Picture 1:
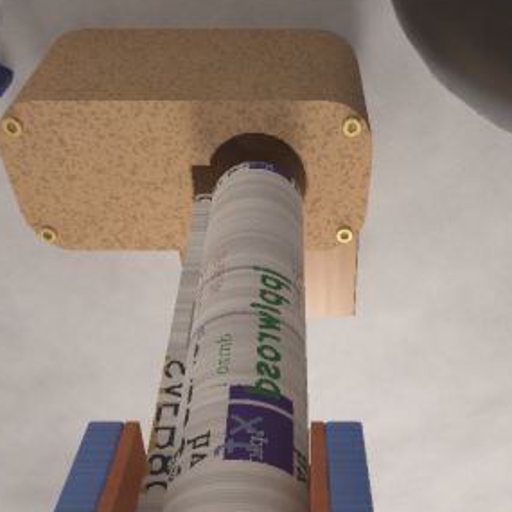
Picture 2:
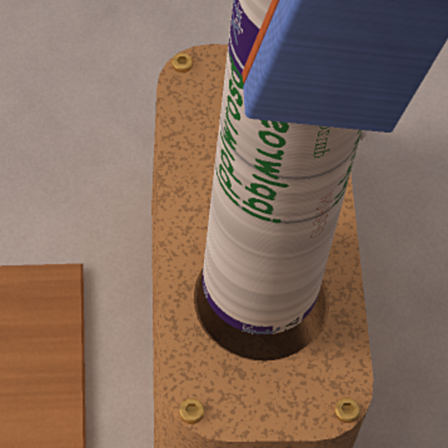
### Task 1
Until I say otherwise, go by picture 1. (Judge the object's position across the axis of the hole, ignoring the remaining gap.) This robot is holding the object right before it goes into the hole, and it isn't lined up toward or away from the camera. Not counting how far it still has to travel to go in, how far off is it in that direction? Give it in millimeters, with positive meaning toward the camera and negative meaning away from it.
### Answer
-0.8 mm

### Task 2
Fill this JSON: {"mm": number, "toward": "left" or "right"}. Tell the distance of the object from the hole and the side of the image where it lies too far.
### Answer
{"mm": 0.6, "toward": "right"}

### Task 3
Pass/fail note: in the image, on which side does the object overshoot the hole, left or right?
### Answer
Right
